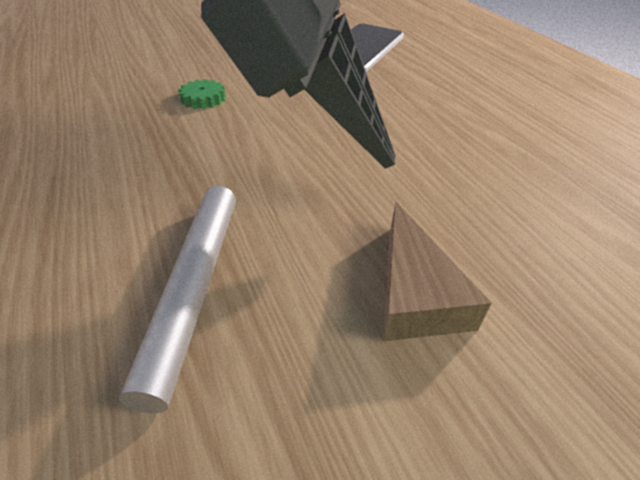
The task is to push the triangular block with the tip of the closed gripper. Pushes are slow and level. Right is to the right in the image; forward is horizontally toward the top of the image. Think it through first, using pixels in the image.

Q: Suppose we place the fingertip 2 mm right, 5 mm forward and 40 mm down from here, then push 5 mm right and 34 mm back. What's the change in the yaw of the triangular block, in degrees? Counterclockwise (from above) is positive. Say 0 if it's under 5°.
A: Center of mass: (419, 281)
Path: (384, 204) to (397, 237)
The line of the push goes through the center of mass.
That leaves almost no lever to turn it.
Answer: 0
